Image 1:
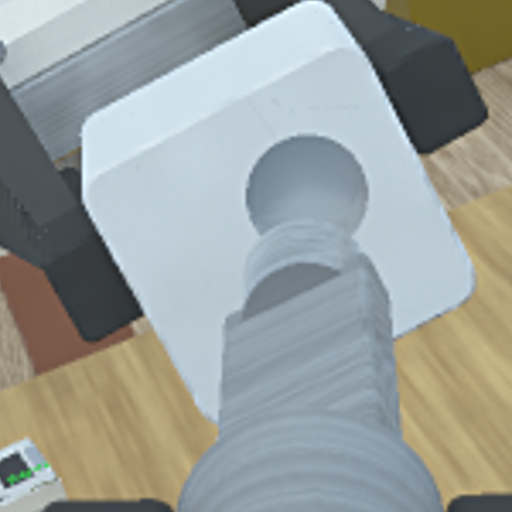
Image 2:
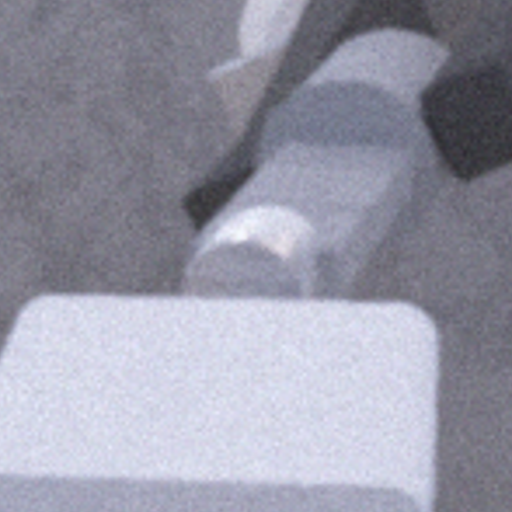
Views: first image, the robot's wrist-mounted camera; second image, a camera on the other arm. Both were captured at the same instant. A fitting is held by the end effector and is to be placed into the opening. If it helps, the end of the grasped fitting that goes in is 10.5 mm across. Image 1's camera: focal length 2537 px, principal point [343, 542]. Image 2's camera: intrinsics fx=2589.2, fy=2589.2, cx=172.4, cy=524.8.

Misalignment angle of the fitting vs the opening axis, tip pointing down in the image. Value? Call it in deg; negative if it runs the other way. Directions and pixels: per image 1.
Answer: -8
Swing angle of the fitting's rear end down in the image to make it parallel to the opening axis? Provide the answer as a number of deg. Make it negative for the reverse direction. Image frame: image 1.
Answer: -8
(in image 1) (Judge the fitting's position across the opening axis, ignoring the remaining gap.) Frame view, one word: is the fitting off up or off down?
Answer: down
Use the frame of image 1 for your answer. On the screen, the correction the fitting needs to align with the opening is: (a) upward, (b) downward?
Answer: (a) upward
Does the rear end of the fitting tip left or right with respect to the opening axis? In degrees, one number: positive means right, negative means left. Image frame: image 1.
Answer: -5
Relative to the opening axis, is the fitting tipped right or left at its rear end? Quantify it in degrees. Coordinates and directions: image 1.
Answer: Left, 5°
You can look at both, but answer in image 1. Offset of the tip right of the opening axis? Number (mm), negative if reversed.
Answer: -3
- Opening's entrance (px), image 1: [307, 196]
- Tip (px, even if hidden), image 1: [306, 276]
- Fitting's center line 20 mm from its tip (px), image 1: [307, 371]
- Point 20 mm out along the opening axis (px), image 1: [327, 242]
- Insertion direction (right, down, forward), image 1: [-0.10, -0.33, 0.94]
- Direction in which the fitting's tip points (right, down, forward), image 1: [-0.02, -0.46, 0.89]
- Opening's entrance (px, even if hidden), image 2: [172, 444]
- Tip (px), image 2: [242, 299]
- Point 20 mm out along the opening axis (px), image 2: [199, 342]
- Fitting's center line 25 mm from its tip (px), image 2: [302, 225]
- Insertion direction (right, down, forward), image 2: [-0.11, 0.43, -0.89]
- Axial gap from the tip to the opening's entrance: 28 mm
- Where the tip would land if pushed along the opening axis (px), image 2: [209, 440]
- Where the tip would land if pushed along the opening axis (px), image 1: [279, 205]
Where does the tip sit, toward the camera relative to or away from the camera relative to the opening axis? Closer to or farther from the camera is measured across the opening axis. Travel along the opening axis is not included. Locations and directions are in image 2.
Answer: Toward
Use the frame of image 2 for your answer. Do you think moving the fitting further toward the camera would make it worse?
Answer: Yes
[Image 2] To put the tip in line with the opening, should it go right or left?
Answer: Left
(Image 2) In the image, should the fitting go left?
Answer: Yes
